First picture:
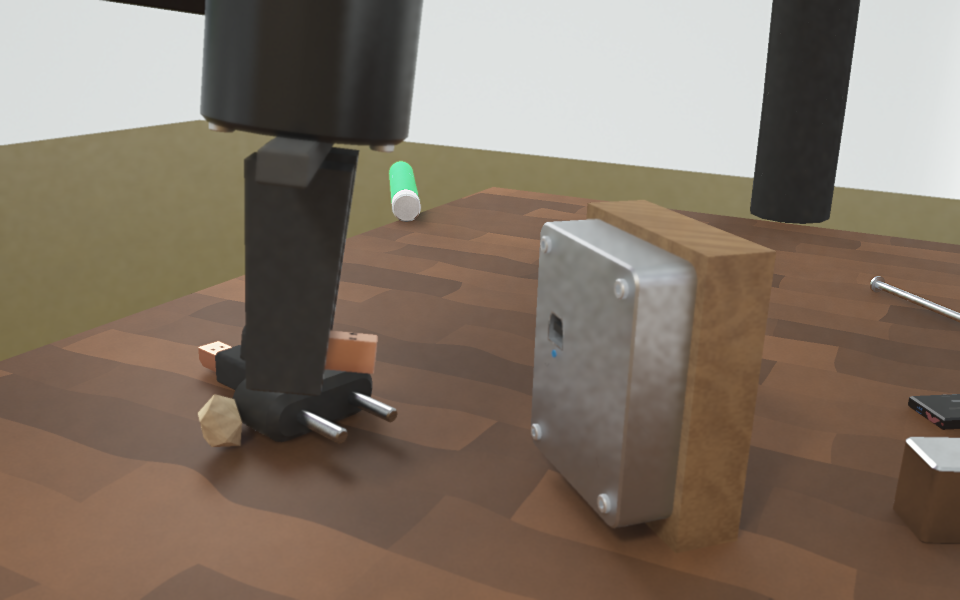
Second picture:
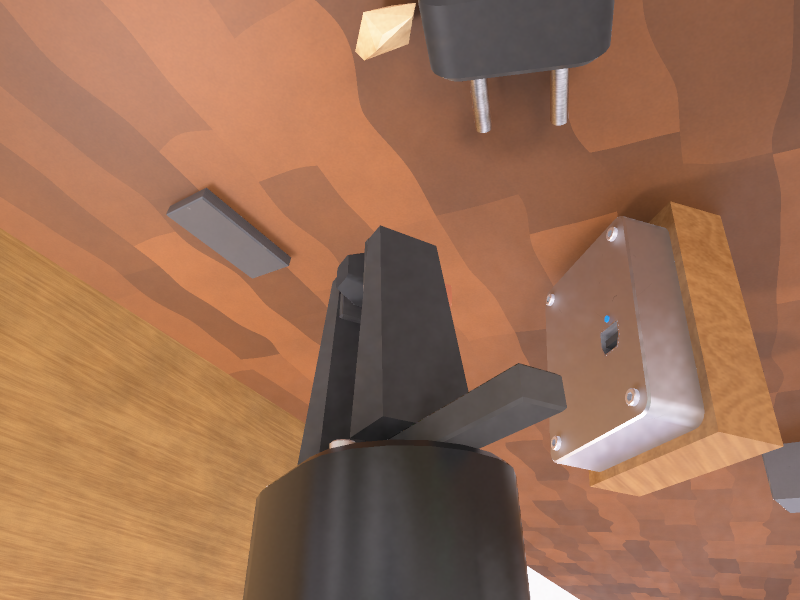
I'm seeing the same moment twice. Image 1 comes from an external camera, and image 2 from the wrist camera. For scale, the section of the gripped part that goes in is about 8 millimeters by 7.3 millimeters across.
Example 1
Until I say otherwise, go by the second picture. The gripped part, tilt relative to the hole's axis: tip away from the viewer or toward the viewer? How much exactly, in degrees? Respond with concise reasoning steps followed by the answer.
If it were straight, the gripped part would be seen about 77° from end-on
It's seen about 60° from end-on
Its back end leans 77 - 60 = 17° toward the viewer, so its tip points away from the viewer
Answer: 17° away
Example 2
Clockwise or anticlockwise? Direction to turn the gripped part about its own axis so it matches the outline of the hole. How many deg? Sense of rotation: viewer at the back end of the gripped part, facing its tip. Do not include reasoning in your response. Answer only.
2° clockwise
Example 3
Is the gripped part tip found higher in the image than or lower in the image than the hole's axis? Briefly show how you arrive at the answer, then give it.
Tip at [444, 303], hole at [609, 338]
Gap along the axis ≈ 48.2 mm
Pushed straight in, it lands at [604, 343]
Its miss has a component of 5.4 px toward the bottom of the picture
Scale that way ≈ 3.52 px/mm
Offset = 5.4 / 3.52 = 1.5 mm
Answer: lower
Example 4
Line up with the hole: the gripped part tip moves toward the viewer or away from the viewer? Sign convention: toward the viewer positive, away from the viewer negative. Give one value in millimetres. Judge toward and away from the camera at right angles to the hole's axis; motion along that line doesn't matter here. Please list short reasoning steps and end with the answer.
The second picture: tip at [444, 303], hole at [609, 338]
The first picture: tip at [375, 353], hole at [556, 329]
Let g be the gap along the axis, d the offset away from the second picture's camera, and s the offset downward in the second picture
s ≈ 1.5 mm
In the second picture it looks 43.0 mm out along the axis: 0.87 g + 0.5 d = 43.0
In the first picture it looks 1.0 mm across the axis (down is positive): 0.83 d - 0.56 s = 1.0
Solving: g = 48.2 mm, d = 2.2 mm
Answer: 2.2
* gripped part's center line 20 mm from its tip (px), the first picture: [289, 345]
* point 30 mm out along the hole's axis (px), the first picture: [445, 341]
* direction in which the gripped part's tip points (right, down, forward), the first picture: [0.99, 0.10, 0.13]
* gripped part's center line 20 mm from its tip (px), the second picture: [379, 283]
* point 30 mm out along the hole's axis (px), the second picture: [510, 314]
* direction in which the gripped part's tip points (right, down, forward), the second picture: [0.87, 0.27, 0.42]
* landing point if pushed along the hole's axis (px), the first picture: [560, 333]
